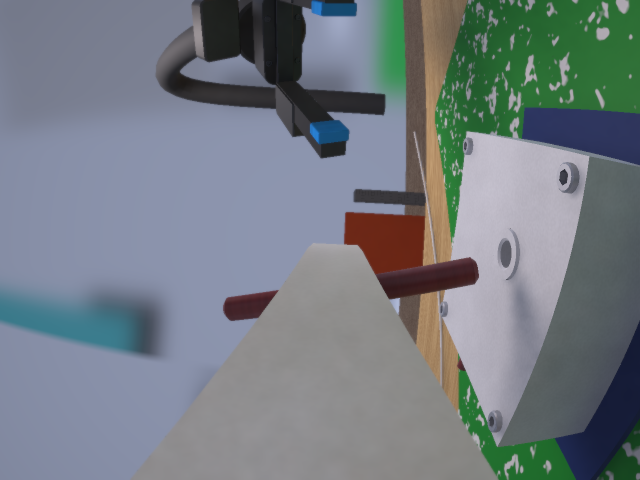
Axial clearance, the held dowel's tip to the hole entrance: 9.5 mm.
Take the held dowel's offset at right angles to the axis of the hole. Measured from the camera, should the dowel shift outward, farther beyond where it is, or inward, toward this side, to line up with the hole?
Outward
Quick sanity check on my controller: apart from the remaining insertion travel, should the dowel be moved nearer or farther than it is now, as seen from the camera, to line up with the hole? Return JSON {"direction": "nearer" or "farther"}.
{"direction": "farther"}
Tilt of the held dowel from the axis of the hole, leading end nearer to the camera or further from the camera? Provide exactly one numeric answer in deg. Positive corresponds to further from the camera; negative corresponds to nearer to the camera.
-12
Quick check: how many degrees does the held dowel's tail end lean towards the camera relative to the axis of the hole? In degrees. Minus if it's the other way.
-12
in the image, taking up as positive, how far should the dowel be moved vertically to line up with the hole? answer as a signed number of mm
+4.6 mm
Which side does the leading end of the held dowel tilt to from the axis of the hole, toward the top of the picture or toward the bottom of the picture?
up
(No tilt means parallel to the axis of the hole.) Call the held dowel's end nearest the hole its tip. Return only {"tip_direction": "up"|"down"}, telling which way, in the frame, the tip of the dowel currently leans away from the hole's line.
{"tip_direction": "up"}
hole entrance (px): [504, 254]
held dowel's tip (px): [476, 269]
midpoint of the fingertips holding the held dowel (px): [333, 289]
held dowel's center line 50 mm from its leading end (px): [300, 299]
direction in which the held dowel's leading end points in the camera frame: [0.95, -0.18, -0.24]
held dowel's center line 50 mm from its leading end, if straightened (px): [289, 262]
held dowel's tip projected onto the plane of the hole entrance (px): [507, 270]
